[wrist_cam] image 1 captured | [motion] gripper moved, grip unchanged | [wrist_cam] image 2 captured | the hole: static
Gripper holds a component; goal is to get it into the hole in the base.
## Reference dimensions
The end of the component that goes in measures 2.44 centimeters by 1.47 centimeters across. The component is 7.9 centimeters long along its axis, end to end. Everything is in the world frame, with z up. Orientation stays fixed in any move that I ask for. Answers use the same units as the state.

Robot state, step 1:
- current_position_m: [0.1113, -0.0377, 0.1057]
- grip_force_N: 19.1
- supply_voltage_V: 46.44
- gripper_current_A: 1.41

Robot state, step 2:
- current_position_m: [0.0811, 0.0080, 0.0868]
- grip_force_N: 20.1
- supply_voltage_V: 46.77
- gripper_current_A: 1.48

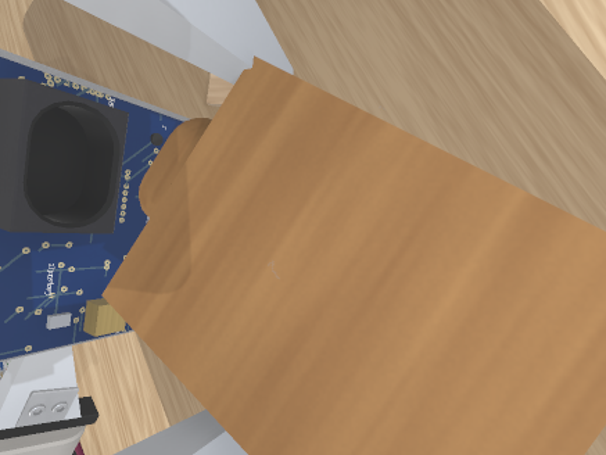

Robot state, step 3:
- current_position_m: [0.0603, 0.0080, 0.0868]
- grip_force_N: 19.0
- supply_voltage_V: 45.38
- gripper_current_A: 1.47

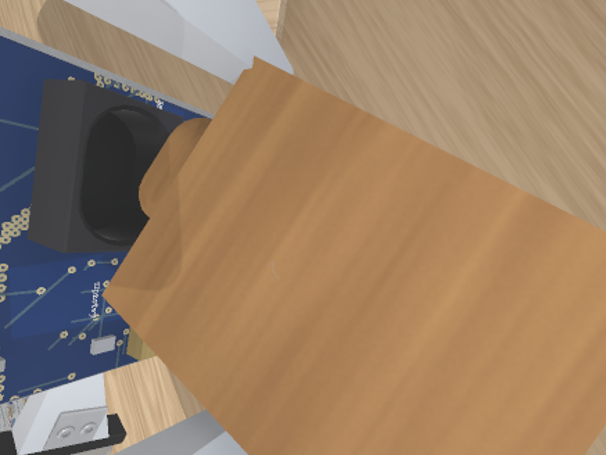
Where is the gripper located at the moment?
[0.0603, 0.0080, 0.0868]
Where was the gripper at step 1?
[0.1113, -0.0377, 0.1057]
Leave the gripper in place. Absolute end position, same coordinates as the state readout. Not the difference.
[0.0603, 0.0080, 0.0868]
